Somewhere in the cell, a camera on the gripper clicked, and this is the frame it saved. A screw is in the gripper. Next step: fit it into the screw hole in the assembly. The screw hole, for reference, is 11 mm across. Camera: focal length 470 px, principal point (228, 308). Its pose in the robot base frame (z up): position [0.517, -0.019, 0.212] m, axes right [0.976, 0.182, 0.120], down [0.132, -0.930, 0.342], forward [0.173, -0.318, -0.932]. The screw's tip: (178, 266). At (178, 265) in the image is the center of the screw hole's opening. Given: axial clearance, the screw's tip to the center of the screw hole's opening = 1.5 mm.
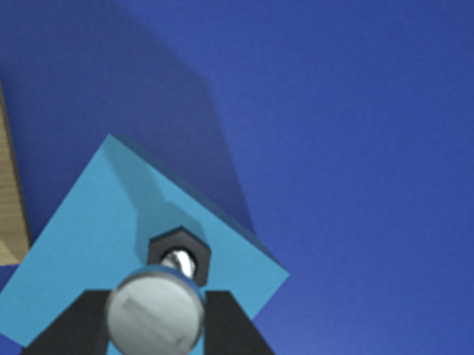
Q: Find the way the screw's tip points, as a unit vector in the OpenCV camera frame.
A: [-0.03, -0.25, 0.97]
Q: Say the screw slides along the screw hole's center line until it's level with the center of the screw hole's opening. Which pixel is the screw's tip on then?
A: (178, 265)
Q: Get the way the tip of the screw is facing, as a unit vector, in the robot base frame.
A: [0.11, -0.08, -0.99]
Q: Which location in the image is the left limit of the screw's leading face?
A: (163, 266)
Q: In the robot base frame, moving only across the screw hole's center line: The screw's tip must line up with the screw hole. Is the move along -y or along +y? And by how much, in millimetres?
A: 0 mm
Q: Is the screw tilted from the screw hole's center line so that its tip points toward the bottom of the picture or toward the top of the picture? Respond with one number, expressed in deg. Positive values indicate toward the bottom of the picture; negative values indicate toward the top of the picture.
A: 5
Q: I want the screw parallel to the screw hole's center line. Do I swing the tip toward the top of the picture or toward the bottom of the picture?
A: Up
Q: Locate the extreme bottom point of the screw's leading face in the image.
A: (178, 281)
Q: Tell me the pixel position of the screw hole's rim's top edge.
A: (177, 248)
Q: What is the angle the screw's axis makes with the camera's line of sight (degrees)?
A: 11
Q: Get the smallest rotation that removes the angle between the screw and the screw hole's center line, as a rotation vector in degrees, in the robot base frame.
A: [4, 6, 0]
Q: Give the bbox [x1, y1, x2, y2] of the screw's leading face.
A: [163, 251, 193, 281]
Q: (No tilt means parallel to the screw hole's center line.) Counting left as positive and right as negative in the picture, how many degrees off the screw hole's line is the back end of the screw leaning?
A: 5°
